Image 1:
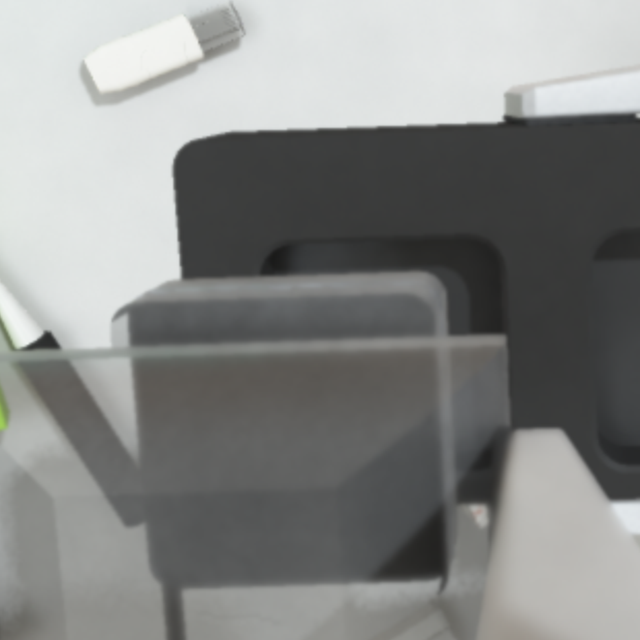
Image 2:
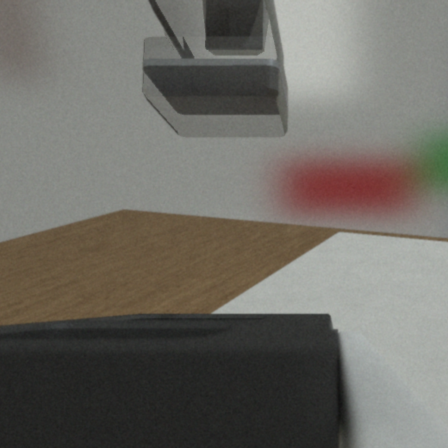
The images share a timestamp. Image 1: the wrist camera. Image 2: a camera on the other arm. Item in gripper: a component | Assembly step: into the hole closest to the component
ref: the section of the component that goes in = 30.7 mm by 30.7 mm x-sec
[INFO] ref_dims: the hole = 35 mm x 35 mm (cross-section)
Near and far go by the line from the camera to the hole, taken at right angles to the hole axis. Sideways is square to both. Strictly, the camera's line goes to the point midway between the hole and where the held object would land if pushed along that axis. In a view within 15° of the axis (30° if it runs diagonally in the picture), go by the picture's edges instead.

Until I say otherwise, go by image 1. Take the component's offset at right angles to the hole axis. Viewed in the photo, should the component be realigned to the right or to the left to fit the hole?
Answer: Right
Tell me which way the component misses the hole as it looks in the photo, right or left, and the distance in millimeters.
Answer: Left, 4.4 millimeters
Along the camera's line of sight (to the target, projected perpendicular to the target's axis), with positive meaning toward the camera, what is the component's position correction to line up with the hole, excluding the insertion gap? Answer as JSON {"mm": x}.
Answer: {"mm": -4.5}
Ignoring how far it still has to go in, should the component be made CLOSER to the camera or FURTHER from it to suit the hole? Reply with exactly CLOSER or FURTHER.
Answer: FURTHER
